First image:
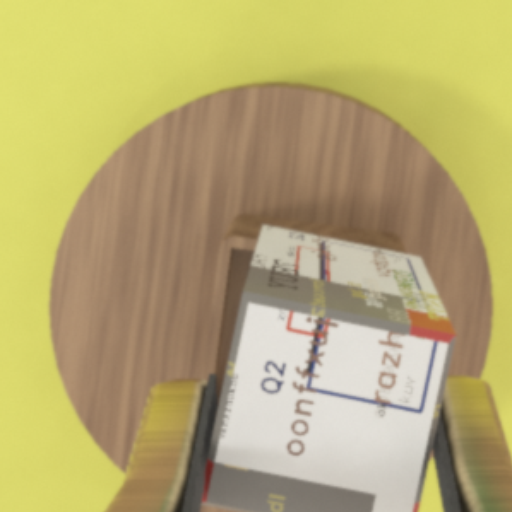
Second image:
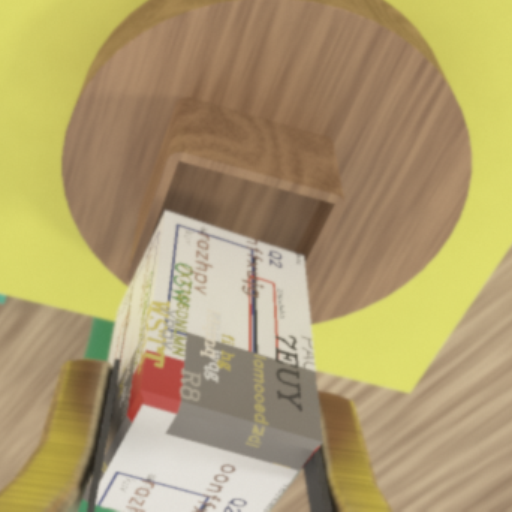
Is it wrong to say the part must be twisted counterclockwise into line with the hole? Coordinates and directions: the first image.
No
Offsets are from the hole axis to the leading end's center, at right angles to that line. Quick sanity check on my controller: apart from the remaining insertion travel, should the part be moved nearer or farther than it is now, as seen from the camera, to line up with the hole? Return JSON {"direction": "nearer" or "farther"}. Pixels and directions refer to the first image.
{"direction": "farther"}
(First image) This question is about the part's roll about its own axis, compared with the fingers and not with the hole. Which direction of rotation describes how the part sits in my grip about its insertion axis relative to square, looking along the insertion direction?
Clockwise
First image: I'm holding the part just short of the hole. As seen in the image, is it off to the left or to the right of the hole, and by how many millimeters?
To the right, 3.2 mm
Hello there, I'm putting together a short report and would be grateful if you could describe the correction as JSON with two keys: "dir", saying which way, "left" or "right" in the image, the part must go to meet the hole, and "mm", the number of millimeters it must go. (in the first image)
{"dir": "left", "mm": 3.2}
